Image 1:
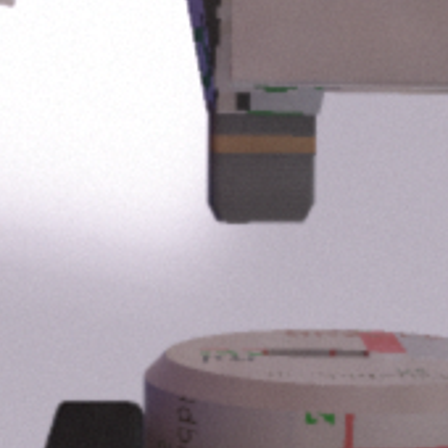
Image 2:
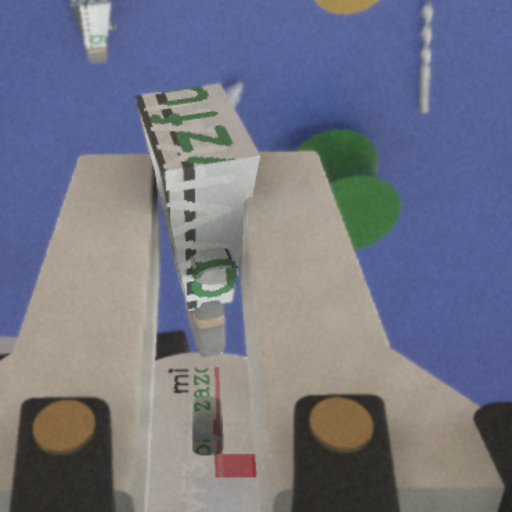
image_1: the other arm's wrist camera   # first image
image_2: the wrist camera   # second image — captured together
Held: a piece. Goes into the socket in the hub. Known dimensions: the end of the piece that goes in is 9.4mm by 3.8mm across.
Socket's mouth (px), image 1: (316, 353)
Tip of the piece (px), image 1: (259, 221)
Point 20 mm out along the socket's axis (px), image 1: (322, 129)
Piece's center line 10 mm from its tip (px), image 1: (262, 107)
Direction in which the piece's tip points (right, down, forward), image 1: [-0.02, 0.97, 0.22]
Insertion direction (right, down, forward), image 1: [-0.02, 0.98, 0.20]
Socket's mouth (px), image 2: (207, 424)
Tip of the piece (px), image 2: (205, 335)
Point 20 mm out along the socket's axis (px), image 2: (204, 319)
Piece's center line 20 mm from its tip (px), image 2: (198, 219)
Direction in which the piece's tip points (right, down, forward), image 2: [0.06, 0.85, 0.53]
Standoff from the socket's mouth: 11.8 mm
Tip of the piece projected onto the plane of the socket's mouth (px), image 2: (207, 394)
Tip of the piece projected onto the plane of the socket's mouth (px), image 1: (257, 352)

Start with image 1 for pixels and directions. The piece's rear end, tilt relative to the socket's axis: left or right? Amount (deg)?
0°

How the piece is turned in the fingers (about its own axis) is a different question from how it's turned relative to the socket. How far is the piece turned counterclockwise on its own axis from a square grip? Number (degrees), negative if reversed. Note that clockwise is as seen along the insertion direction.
12

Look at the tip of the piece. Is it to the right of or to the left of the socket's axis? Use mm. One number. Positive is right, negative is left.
-5.4

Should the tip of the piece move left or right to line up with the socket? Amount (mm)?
Right, 5.4 mm

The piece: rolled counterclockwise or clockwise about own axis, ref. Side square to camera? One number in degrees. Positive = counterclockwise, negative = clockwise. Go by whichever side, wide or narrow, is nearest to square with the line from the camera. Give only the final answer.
13

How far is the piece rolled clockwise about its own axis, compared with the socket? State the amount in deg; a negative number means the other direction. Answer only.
-12

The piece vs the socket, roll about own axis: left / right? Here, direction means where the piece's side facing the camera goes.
Right
